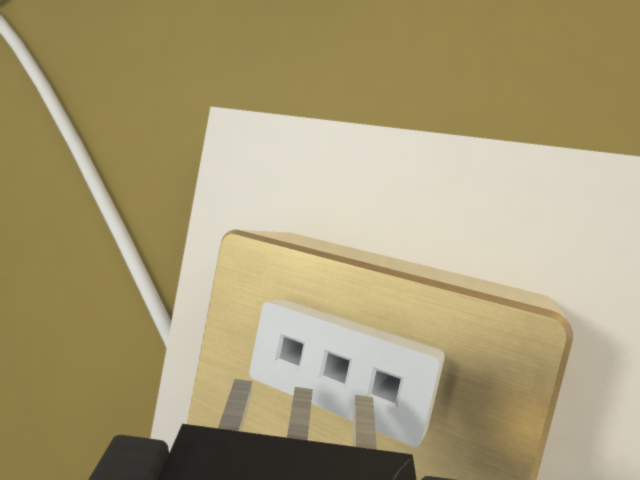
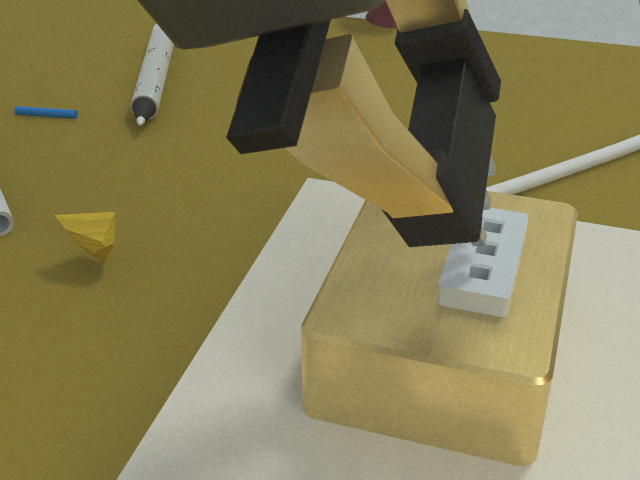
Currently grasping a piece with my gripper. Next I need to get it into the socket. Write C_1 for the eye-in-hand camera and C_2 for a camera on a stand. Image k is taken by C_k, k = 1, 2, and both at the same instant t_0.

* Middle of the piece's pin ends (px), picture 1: (302, 394)
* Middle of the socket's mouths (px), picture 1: (335, 368)
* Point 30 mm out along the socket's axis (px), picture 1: (265, 416)
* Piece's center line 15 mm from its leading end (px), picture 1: (294, 460)
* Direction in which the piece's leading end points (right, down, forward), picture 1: [0.06, -0.41, 0.91]
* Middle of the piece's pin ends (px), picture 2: (484, 204)
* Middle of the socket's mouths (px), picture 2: (485, 247)
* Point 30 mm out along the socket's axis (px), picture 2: (496, 158)
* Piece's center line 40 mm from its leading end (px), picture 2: (434, 116)
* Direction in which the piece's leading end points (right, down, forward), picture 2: [0.45, 0.53, 0.72]
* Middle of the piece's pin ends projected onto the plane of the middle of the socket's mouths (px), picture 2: (480, 245)
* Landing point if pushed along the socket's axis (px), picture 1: (330, 375)
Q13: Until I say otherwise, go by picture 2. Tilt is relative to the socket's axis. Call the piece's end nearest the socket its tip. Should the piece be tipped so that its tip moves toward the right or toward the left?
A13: Its tip should move toward the left.
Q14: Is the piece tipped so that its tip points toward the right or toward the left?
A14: Its tip points toward the right.
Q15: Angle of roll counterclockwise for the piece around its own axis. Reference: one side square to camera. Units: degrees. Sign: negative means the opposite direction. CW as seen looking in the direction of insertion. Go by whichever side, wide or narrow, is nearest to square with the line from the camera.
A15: -30
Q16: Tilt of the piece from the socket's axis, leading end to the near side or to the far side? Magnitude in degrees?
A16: Far side, 24 degrees
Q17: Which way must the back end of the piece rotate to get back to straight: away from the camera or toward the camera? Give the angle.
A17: Away from the camera, 24°
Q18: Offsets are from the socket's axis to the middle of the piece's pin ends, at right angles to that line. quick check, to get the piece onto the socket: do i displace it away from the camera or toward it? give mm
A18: toward the camera, 1 mm
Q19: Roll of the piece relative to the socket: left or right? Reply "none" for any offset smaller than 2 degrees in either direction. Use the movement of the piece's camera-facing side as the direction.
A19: none
